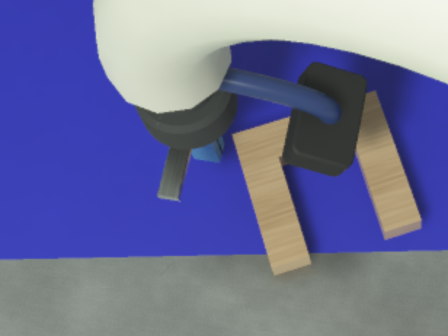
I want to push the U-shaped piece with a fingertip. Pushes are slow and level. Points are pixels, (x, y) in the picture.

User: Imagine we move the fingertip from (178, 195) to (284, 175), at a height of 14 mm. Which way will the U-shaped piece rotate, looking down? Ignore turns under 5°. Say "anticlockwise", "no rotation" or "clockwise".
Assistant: no rotation
